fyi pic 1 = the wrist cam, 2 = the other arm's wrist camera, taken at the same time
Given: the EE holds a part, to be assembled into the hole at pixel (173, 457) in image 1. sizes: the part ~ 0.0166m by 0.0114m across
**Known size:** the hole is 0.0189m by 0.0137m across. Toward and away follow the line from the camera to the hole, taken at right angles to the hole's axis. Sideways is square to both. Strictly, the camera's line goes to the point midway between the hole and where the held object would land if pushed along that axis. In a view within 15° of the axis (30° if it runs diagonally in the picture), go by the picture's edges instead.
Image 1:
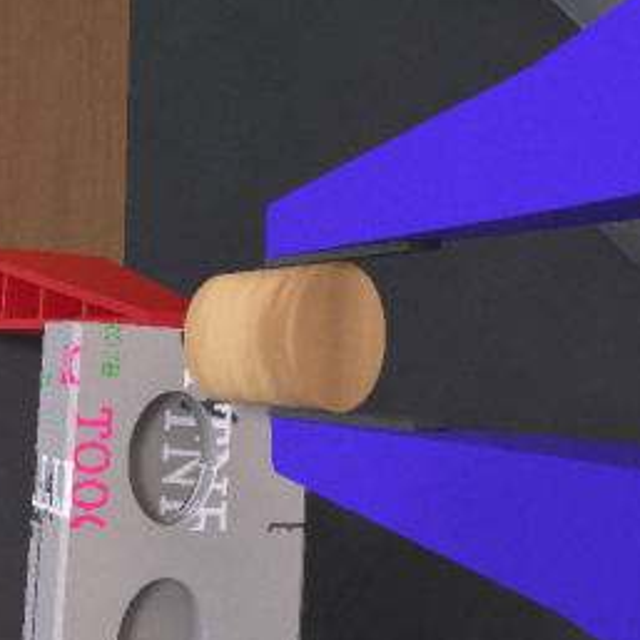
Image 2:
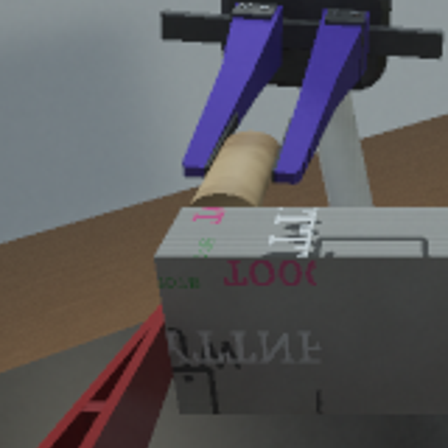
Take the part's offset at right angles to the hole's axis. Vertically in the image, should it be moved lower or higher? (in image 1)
Lower
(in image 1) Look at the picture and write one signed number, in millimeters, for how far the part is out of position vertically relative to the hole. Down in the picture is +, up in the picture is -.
-16.8 mm
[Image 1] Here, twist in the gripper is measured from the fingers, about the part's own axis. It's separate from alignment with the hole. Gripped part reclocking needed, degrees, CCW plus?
+4°
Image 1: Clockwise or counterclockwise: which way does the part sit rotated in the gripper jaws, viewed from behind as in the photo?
Clockwise
